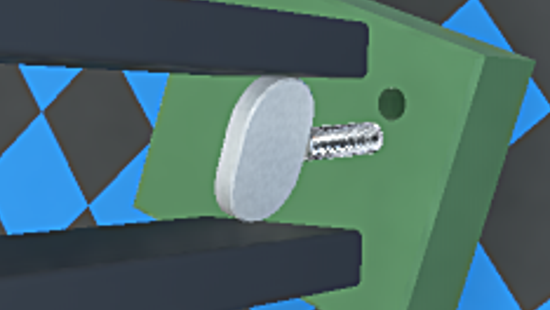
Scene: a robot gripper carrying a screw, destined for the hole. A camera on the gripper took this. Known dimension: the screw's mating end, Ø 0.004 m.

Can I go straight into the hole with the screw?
Not yet. Swing the screw's rear end 3° toward the top of the picture, pivoting on its leading end. Shift the screw 4.3 mm toward the top of the picture and 0.9 mm nearer to the camera. Then slide it straight in.

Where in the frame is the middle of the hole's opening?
[391, 104]

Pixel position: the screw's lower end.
[371, 137]

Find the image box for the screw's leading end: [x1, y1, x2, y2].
[358, 121, 384, 153]

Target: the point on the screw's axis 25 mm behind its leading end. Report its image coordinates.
[242, 150]

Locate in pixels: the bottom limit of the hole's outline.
[391, 120]

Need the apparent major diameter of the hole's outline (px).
33 px

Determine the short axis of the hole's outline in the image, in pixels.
28 px

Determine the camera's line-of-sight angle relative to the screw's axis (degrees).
35°

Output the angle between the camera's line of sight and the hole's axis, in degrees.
34°

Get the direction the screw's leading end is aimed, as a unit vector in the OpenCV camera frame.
[0.54, -0.02, 0.84]

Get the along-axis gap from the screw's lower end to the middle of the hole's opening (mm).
3.3 mm

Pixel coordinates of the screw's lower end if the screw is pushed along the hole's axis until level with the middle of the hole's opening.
[385, 137]

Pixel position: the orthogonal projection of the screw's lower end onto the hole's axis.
[377, 103]

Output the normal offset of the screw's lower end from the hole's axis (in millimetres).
4.4 mm
